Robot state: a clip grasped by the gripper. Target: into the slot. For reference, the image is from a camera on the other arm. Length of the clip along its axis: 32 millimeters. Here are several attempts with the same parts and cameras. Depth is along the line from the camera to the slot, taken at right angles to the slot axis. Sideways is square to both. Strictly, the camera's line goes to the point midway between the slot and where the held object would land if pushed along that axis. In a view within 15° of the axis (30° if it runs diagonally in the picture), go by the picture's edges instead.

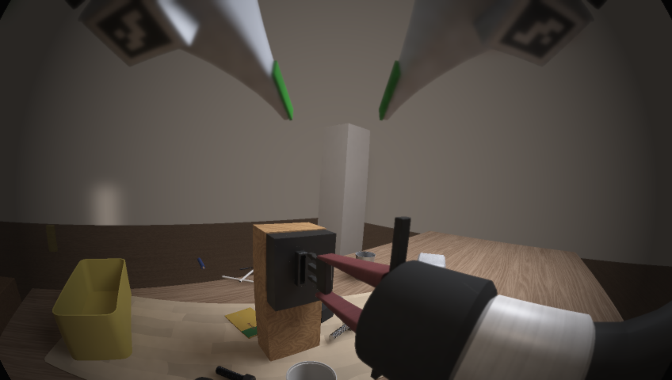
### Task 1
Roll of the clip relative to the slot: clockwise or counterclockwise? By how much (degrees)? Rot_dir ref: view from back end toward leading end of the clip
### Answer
5.1 degrees counterclockwise
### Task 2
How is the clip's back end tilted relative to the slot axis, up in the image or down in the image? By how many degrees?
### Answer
1.6 degrees down
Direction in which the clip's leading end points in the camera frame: [-0.61, -0.10, 0.78]
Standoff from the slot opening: 8.9 mm

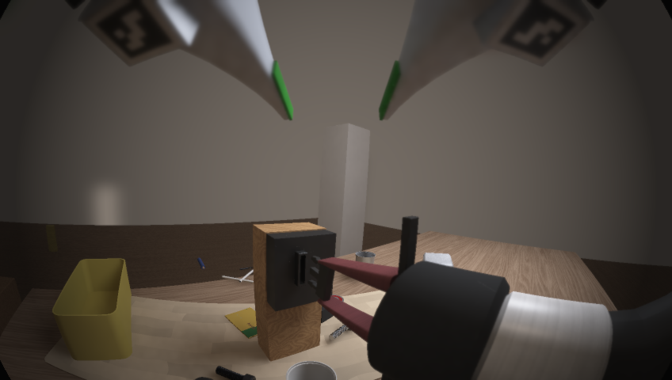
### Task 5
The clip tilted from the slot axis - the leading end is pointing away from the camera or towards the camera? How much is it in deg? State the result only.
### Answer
1.6 degrees away
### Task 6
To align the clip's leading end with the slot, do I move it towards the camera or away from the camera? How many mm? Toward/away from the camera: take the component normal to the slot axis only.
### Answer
4.6 mm away
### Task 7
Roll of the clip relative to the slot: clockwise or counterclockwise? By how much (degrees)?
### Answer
4.4 degrees clockwise
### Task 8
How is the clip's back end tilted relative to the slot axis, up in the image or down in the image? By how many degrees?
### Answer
4.2 degrees down
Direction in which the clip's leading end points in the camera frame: [-0.56, -0.11, 0.82]
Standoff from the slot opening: 18.0 mm

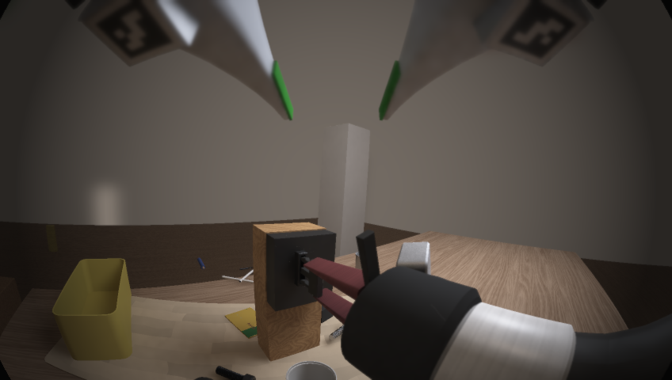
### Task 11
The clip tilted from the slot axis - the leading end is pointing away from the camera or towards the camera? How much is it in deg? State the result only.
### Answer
0.0 degrees
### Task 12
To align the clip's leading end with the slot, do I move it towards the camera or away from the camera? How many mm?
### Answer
0.1 mm away
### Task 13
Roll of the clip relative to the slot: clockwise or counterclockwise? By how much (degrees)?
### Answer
0.0 degrees
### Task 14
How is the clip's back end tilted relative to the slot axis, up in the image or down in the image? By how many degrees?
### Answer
0.0 degrees
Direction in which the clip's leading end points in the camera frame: [-0.62, -0.07, 0.79]
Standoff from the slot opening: 0.2 mm

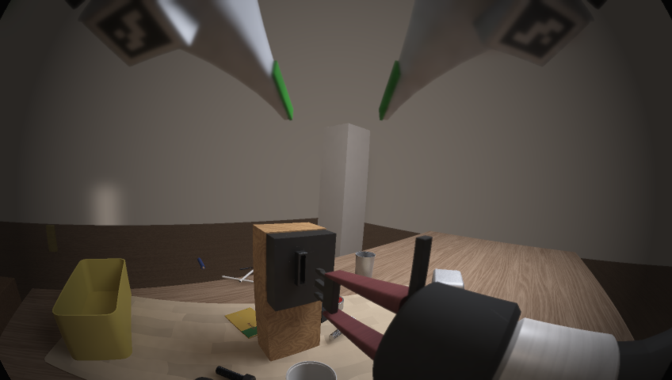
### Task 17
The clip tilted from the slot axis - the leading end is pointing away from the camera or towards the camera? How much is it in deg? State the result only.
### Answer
1.7 degrees away
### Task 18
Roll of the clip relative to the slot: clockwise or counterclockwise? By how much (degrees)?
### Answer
0.0 degrees
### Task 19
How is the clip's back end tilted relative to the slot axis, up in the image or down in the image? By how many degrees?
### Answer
3.3 degrees down
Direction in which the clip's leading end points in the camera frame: [-0.57, -0.09, 0.82]
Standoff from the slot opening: 28.6 mm

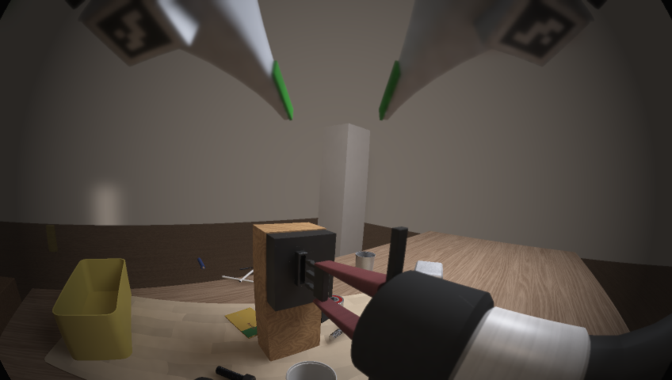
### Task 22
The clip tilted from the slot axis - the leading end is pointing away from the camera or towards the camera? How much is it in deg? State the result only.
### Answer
0.0 degrees
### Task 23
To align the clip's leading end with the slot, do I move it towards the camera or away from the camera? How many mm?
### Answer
0.0 mm
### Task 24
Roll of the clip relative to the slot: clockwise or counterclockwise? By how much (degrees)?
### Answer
0.0 degrees
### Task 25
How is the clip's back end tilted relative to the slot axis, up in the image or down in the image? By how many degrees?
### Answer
0.0 degrees
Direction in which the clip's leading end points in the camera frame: [-0.62, -0.07, 0.79]
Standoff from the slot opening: 9.1 mm

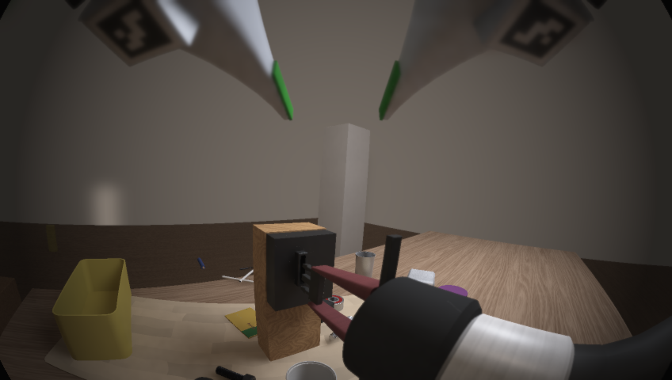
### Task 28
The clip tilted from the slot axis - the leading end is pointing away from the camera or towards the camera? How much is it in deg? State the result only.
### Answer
0.0 degrees
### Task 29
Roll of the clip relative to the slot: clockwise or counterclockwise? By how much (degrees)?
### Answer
3.4 degrees clockwise
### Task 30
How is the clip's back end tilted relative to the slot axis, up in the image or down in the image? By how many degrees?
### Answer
0.0 degrees
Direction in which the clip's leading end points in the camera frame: [-0.62, -0.07, 0.79]
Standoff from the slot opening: 2.7 mm

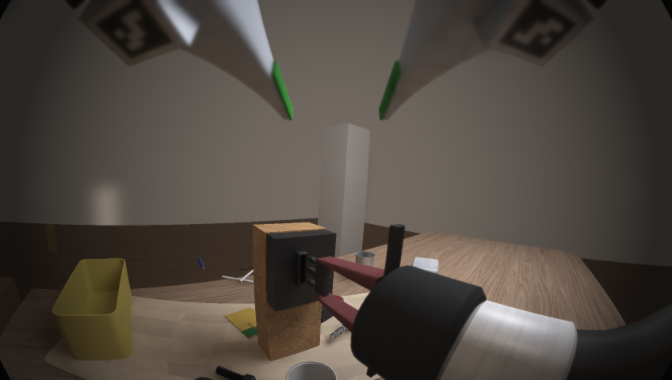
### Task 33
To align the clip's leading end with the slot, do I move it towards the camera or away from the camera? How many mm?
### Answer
5.3 mm towards
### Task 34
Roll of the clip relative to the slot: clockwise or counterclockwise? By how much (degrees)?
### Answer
1.6 degrees clockwise
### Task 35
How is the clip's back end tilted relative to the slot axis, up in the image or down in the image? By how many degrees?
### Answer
1.7 degrees up
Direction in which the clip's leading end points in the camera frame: [-0.62, -0.03, 0.79]
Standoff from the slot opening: 1.6 mm

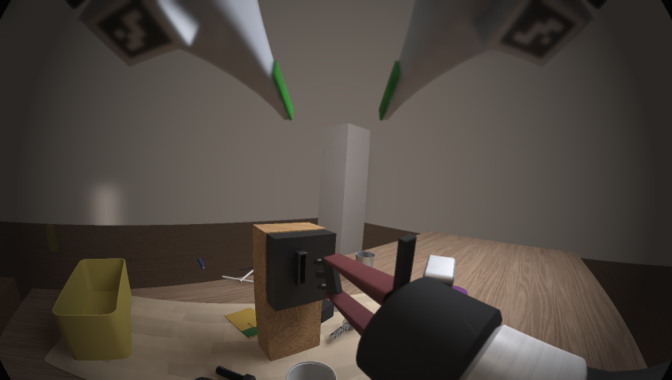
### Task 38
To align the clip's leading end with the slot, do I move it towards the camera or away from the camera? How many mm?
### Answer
6.6 mm towards
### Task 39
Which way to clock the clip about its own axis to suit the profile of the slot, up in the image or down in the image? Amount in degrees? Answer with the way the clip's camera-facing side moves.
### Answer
1.1 degrees up
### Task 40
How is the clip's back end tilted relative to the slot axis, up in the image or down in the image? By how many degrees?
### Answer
15.8 degrees up
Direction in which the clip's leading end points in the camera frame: [-0.59, 0.28, 0.75]
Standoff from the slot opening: 16.0 mm
